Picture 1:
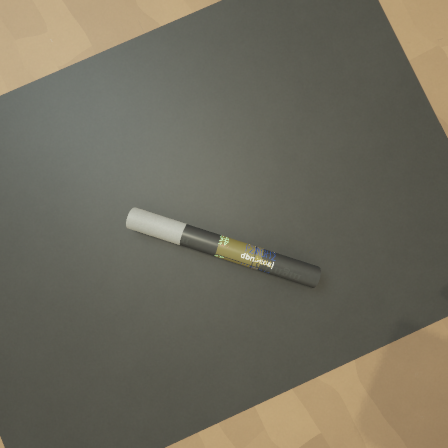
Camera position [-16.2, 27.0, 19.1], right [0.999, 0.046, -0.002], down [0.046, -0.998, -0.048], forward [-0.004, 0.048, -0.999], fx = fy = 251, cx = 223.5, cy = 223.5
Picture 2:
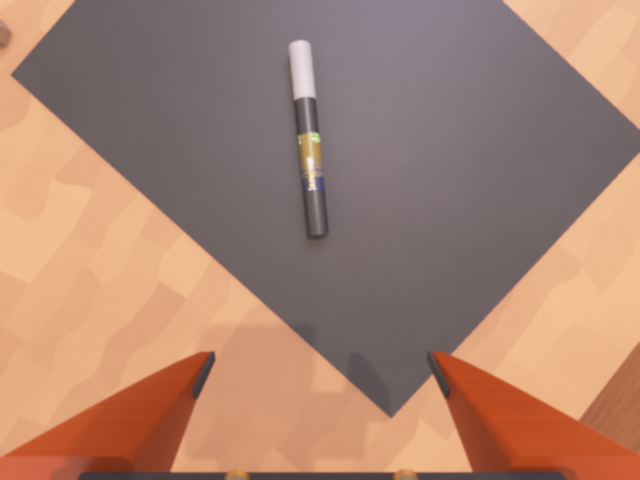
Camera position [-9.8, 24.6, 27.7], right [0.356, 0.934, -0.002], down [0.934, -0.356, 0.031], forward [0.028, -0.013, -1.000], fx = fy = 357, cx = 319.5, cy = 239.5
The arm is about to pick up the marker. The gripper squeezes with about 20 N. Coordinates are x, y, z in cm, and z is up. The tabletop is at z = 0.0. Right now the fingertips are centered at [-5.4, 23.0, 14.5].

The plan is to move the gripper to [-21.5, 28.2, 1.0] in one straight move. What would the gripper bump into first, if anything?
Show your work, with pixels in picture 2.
Path of the gripper's tip: [321, 355] to [310, 63]
Height above the table: 14.5 cm to 1.0 cm
Nothing is in the way.
Answer: Nothing
